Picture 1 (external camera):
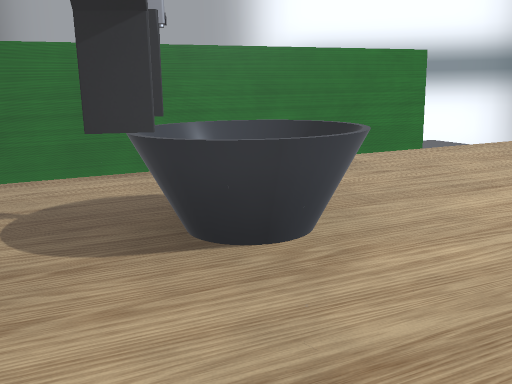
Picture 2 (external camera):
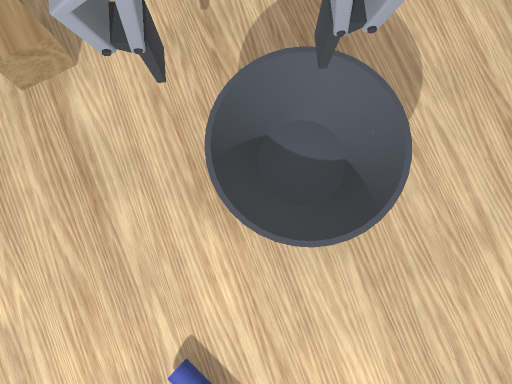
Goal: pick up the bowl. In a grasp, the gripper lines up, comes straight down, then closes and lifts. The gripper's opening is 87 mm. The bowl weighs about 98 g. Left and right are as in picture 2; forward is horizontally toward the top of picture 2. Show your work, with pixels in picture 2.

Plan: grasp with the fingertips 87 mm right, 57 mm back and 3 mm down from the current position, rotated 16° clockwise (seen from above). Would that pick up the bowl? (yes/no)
Open fingertips: [319, 141] and [474, 170]
Their height above the table: 53 mm
Way in: clear.
Between the pads: nothing. They close 3 mm short of it.
Answer: no
